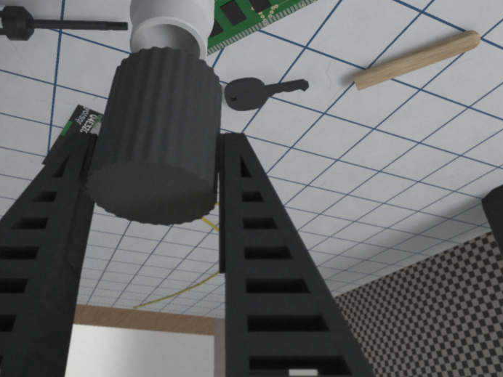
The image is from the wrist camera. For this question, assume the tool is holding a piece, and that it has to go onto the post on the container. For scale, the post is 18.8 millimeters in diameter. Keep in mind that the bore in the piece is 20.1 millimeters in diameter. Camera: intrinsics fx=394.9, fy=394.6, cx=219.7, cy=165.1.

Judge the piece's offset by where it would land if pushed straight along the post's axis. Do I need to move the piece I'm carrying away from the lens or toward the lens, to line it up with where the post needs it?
I need to move it toward the lens.
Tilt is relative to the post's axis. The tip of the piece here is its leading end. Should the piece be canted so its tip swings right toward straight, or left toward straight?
Left
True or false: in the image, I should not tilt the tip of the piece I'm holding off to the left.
False
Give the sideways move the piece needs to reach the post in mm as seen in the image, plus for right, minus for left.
-0.9 mm
